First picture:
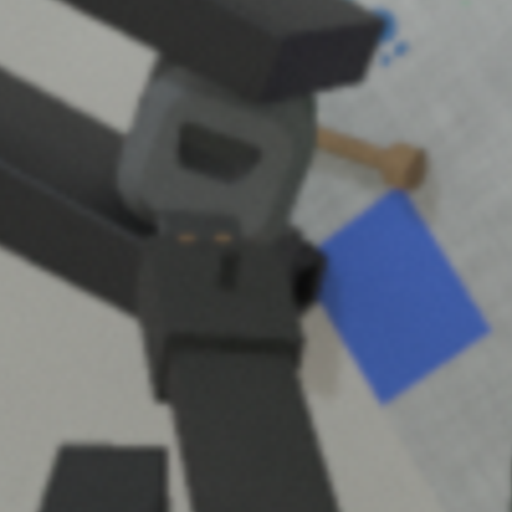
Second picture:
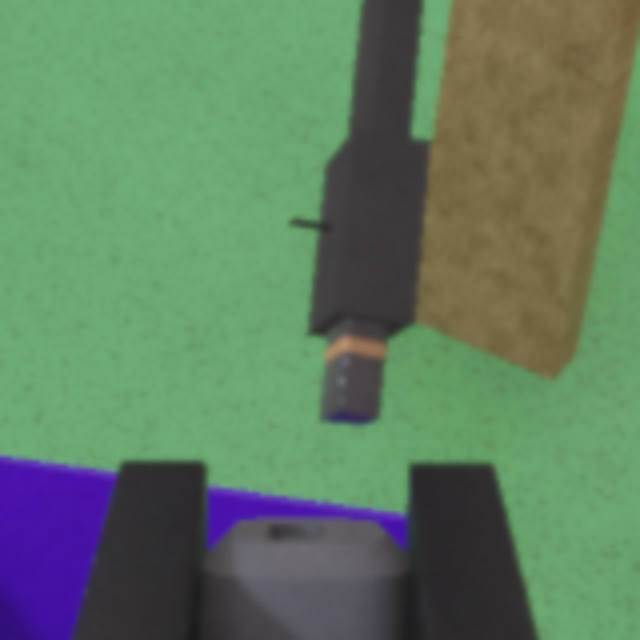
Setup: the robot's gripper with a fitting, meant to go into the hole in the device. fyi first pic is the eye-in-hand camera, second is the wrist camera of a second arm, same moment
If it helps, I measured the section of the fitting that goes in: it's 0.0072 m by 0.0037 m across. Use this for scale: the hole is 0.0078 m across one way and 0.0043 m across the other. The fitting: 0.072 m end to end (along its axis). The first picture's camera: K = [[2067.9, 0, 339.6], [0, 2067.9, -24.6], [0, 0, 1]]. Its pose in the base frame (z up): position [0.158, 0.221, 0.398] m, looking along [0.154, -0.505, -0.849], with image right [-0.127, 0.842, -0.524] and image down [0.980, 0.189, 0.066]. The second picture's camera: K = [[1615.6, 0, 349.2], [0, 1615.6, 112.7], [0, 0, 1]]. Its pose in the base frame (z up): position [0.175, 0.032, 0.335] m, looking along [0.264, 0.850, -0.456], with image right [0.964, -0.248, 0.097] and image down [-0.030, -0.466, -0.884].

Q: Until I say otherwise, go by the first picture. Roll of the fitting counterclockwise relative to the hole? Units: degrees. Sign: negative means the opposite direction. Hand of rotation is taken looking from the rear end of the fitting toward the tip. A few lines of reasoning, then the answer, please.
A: Across its tip, its midline runs from (153, 226) to (235, 232)
Matched to the hole, that would run from (155, 219) to (233, 239)
So it's rolled about 11° counterclockwise
Answer: 11

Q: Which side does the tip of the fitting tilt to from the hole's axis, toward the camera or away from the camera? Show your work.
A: Tip at (194, 229)
30 mm back along its center line: (246, 436)
If it were straight, that would be at (171, 374)
The difference has a component of 56.4 px away from the camera
At about 13.1 px/mm, that's 56.4 / 13.1 = 4.3 mm
Its rear end leans asin(4.3 / 30) = 8° that way, so its tip points toward the camera
Answer: Toward

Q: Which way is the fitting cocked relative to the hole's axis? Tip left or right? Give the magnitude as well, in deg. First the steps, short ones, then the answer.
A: Tip at (194, 229)
30 mm back along its center line: (246, 436)
If it were straight, that would be at (171, 374)
The difference has a component of 83.0 px right
At about 14.08 px/mm, that's 83.0 / 14.08 = 5.9 mm
Its rear end leans asin(5.9 / 30) = 11° that way, so its tip points left
Answer: 11° left

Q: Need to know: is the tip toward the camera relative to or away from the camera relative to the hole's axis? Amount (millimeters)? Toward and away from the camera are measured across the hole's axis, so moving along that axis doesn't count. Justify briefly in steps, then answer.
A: The first picture: tip at (194, 229), hole at (215, 155)
The second picture: tip at (349, 419), hole at (295, 531)
Let g be the gap along the axis, d the offset away from the first picture's camera, and s the offset to the right in the first picture
s ≈ -0.8 mm
In the first picture it looks 6.4 mm out along the axis: 0.31 g + 0.95 d + 0.01 s = 6.4
In the second picture it looks 8.3 mm out along the axis: 0.99 g + 0.03 d + 0.15 s = 8.3
Solving: g = 8.4 mm, d = 4.0 mm
Answer: 4.0 mm away
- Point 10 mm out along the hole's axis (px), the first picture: (210, 192)
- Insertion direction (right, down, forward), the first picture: [-0.02, -0.22, 0.98]
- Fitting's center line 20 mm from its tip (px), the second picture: (374, 172)
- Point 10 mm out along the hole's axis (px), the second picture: (296, 398)
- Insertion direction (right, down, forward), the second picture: [-0.01, 0.99, -0.10]
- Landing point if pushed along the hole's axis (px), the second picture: (349, 531)
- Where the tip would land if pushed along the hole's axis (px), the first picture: (199, 197)

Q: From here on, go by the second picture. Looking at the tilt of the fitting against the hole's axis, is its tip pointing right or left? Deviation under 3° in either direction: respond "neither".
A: Left
